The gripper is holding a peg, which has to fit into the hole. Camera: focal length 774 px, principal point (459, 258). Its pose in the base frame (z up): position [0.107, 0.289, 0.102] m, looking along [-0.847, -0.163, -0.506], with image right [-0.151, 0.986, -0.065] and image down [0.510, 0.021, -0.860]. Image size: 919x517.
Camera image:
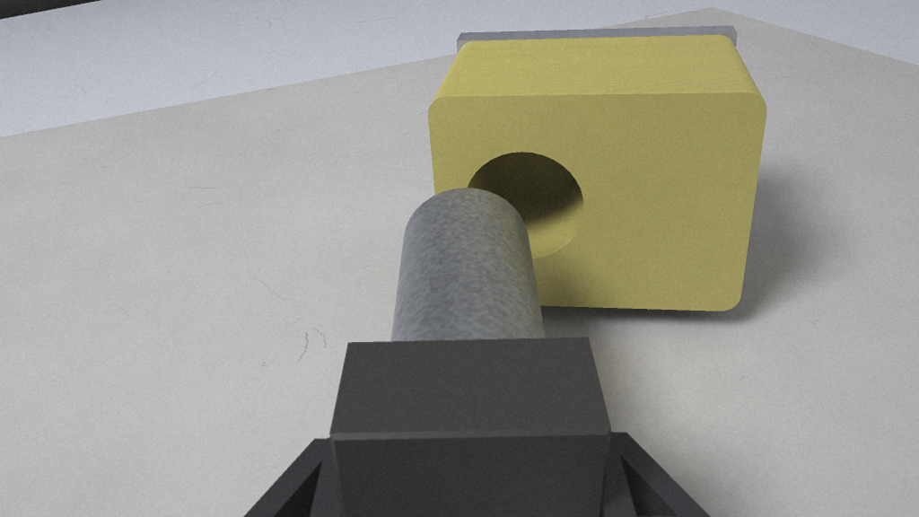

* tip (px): (465, 244)
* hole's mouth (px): (523, 207)
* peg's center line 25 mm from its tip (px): (467, 319)
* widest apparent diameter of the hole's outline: 120 px
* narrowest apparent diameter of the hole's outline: 106 px
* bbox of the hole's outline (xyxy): [464, 152, 583, 258]
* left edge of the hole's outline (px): (465, 194)
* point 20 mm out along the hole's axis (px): (514, 257)
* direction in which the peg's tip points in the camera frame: [0.00, -0.50, 0.87]
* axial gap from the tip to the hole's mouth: 16 mm
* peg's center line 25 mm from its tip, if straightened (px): (443, 321)

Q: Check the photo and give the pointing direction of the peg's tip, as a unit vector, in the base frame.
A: [-0.99, -0.16, -0.01]

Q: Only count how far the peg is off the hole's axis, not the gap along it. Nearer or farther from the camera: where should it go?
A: nearer

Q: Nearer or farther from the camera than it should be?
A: farther

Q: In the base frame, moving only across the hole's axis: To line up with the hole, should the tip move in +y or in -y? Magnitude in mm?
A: +y, 10 mm

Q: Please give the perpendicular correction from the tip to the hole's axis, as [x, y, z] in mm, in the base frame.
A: [0.0, 9.6, 0.1]

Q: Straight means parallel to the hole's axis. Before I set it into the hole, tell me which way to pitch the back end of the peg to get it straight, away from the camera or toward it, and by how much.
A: Away from the camera by 3°

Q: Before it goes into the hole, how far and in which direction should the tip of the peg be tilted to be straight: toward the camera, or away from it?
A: 3° toward the camera

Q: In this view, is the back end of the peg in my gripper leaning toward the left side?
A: No
